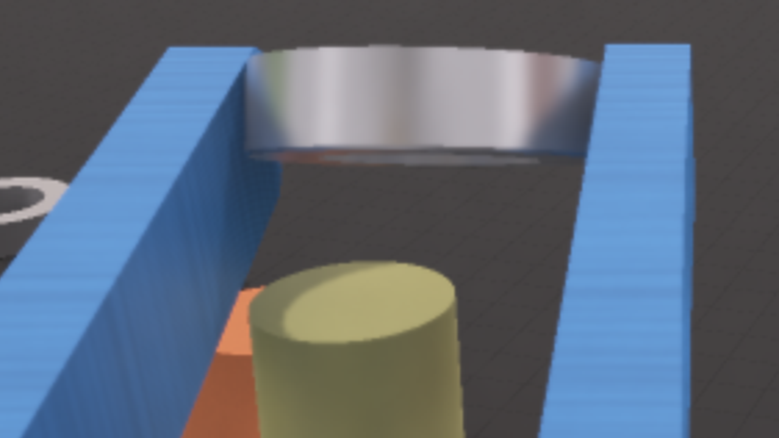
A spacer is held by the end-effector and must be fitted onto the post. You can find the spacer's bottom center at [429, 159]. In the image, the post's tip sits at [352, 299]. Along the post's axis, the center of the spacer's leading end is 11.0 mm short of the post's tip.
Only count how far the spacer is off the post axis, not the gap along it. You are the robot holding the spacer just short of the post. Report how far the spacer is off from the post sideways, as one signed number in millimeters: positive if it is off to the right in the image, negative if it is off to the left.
+6.7 mm

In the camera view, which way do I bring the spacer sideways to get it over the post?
To the left

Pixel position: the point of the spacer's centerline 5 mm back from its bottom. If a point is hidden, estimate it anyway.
[430, 96]

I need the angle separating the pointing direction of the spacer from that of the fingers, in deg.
123°

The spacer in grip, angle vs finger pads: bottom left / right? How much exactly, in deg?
Left, 1°

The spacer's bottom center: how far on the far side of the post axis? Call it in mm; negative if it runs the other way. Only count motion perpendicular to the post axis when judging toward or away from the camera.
0.8

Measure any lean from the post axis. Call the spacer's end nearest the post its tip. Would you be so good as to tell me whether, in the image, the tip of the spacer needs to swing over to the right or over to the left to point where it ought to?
It needs to swing 5° over to the right.

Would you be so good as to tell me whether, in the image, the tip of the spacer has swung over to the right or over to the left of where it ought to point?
It has swung 5° over to the left.

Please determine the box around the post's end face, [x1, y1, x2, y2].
[248, 261, 454, 342]

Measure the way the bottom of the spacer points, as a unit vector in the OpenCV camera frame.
[0.00, 1.00, -0.05]

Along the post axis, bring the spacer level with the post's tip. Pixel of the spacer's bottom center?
[437, 288]

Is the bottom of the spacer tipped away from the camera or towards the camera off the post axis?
Towards

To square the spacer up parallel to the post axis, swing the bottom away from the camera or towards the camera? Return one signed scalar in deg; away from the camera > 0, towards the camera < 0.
21

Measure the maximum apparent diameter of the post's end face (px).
207 px

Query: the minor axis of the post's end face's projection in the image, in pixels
78 px
